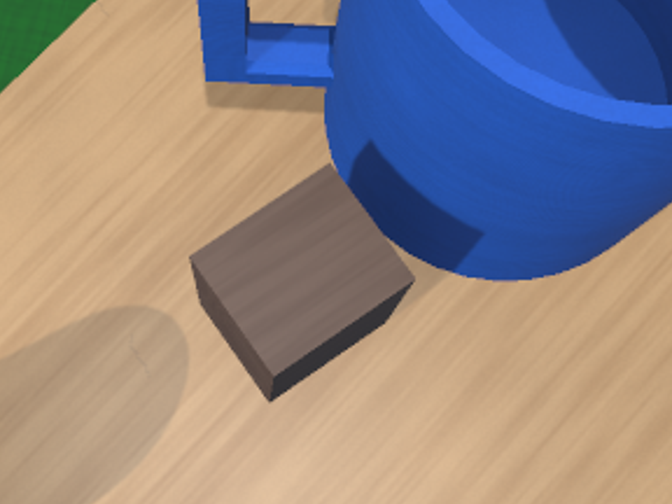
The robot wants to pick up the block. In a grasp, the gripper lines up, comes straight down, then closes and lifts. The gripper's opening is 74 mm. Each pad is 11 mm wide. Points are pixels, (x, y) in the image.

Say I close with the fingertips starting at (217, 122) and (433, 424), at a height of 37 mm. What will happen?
It's held firmly, and lifts cleanly.
